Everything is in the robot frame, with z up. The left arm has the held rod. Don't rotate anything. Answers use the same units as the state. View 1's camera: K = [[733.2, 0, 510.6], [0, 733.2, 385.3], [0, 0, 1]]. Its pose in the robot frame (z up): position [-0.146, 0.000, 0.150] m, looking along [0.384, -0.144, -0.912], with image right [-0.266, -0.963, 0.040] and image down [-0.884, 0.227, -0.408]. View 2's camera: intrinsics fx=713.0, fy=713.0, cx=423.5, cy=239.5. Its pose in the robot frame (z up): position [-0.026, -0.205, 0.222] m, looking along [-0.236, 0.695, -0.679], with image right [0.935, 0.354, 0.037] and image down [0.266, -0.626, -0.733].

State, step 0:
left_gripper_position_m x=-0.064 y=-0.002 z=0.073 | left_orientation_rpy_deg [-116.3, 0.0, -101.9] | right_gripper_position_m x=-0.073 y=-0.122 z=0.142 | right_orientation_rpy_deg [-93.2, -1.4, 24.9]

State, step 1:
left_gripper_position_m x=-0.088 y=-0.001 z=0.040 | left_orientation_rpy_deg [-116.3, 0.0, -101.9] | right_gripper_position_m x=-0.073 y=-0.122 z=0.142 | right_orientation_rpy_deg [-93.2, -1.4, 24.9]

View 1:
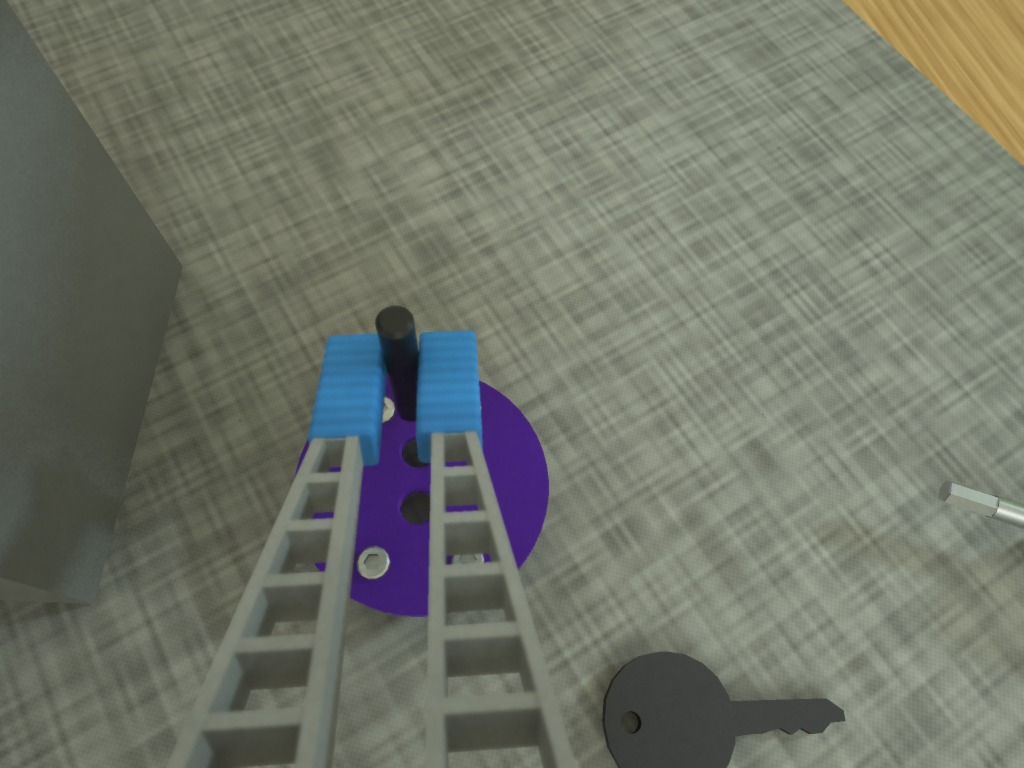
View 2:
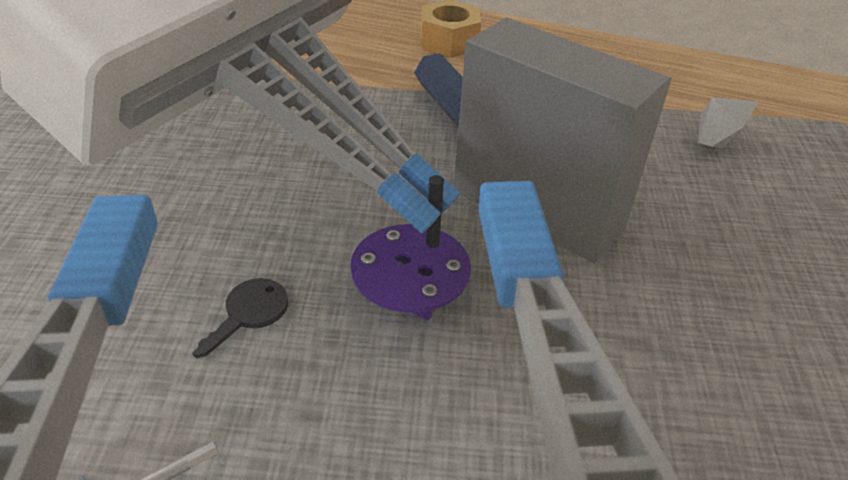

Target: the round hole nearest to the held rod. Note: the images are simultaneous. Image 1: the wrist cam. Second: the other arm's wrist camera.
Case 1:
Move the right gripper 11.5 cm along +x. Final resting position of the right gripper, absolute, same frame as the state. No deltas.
x=0.042 y=-0.122 z=0.142
